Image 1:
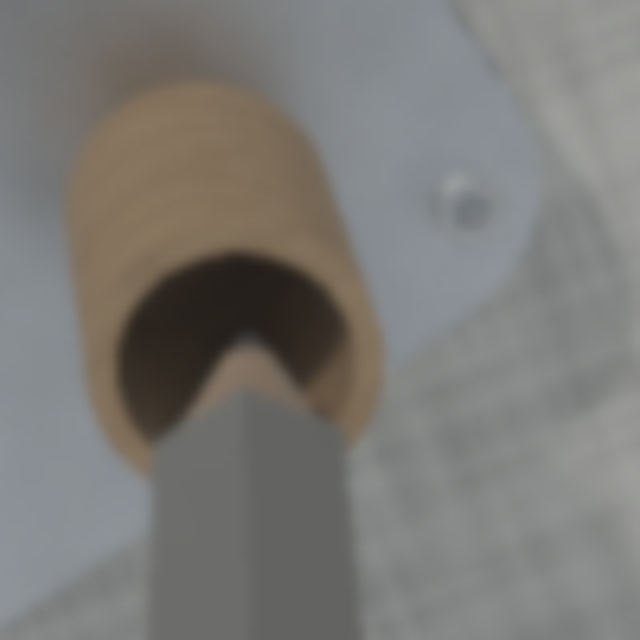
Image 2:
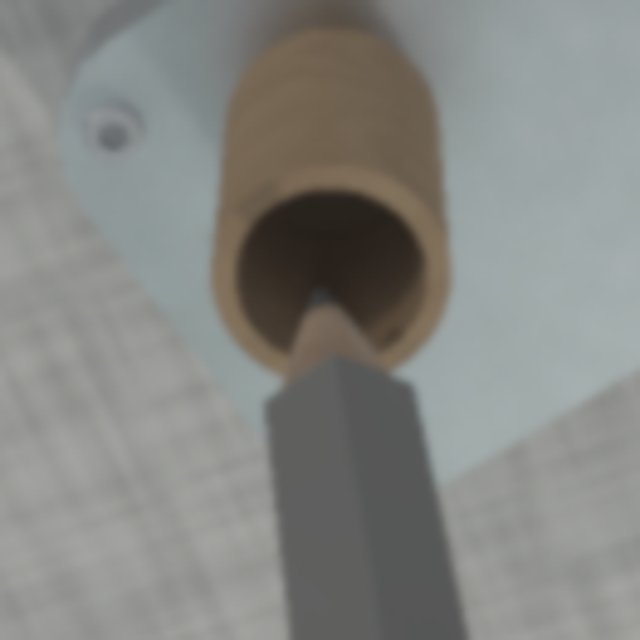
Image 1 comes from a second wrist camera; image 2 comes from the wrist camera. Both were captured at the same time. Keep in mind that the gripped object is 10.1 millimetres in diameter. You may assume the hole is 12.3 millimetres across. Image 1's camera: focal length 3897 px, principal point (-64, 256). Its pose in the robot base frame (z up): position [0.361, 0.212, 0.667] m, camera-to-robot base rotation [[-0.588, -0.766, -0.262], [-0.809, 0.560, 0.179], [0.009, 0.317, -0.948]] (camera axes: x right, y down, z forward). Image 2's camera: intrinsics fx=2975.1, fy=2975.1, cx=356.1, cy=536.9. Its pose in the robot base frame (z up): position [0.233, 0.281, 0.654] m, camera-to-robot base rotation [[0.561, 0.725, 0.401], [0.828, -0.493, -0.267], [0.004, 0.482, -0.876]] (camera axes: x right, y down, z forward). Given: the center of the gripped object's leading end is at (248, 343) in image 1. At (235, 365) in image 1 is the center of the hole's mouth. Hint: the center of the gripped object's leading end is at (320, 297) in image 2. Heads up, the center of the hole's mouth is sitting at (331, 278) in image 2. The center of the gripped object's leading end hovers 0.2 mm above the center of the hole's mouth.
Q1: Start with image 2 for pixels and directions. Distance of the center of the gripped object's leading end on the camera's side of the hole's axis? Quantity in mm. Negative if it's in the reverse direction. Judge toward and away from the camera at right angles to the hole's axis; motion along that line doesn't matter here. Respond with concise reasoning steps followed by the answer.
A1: Image 2: leading end at (320, 297), hole at (331, 278)
Image 1: leading end at (248, 343), hole at (235, 365)
Let g be the gap along the axis, d the offset away from image 2's camera, and s the offset to the right in image 2
s ≈ -0.6 mm
In image 2 it looks 1.2 mm out along the axis: 0.4 g + 0.91 d = 1.2
In image 1 it looks -0.9 mm out along the axis: 0.35 g - 0.91 d - 0.21 s = -0.9
Solving: g = 0.2 mm, d = 1.2 mm
=> -1.2

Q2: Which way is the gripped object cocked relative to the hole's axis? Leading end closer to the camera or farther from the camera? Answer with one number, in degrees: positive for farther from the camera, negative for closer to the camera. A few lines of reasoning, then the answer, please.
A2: Leading end at (320, 297)
30 mm back along its center line: (357, 519)
If it were straight, that would be at (317, 523)
The difference has a component of 3.6 px closer to the camera
At about 16.12 px/mm, that's 3.6 / 16.12 = 0.2 mm
Its rear end leans asin(0.2 / 30) = 0° that way
=> 0

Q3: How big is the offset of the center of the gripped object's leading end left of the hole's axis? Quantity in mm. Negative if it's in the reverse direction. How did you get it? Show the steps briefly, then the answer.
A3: Leading end at (320, 297), hole at (331, 278)
Gap along the axis ≈ 0.2 mm
Pushed straight in, it lands at (320, 296)
Its miss has a component of 10.0 px left
Scale that way ≈ 15.79 px/mm
Offset = 10.0 / 15.79 = 0.6 mm
=> 0.6

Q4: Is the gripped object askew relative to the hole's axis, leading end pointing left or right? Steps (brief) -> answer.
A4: Leading end at (320, 297)
30 mm back along its center line: (357, 519)
If it were straight, that would be at (317, 523)
The difference has a component of 39.9 px right
At about 18.34 px/mm, that's 39.9 / 18.34 = 2.2 mm
Its rear end leans asin(2.2 / 30) = 4° that way, so its leading end points left
=> Left
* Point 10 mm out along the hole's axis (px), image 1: (252, 436)
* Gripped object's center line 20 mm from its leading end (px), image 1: (253, 494)
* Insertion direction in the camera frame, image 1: [-0.01, -0.32, 0.95]
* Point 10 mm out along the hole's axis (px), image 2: (330, 345)
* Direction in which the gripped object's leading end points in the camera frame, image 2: [-0.08, -0.47, 0.88]
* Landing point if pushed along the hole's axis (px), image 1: (247, 342)
